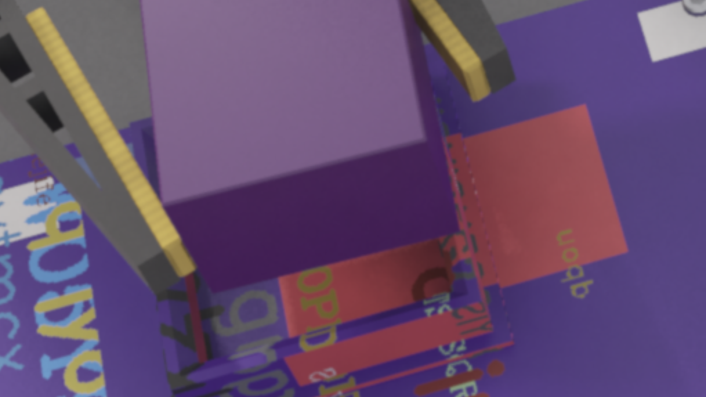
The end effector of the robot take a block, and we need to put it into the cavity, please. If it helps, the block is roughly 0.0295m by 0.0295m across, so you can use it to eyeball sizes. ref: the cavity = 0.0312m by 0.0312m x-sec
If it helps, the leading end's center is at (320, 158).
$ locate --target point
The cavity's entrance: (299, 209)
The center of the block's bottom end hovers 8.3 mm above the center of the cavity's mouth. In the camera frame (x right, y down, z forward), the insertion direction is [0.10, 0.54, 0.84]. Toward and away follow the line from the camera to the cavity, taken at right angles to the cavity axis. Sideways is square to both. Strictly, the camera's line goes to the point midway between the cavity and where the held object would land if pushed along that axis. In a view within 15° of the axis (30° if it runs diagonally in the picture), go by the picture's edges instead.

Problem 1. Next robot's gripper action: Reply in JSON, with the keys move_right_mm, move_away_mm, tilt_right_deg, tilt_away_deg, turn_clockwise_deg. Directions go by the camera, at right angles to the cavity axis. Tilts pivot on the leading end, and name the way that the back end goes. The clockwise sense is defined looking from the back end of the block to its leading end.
{"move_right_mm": -4.9, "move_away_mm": 0.0, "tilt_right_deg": 0, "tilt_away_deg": -2, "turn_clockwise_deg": -2}
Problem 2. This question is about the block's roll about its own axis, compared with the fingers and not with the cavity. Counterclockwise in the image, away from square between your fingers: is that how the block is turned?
No
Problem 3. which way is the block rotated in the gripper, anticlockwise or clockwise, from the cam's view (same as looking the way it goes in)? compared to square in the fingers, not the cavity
clockwise
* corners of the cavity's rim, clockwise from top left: (158, 137), (398, 70), (448, 284), (194, 356)
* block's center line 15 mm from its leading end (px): (290, 92)
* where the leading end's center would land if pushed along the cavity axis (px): (336, 191)
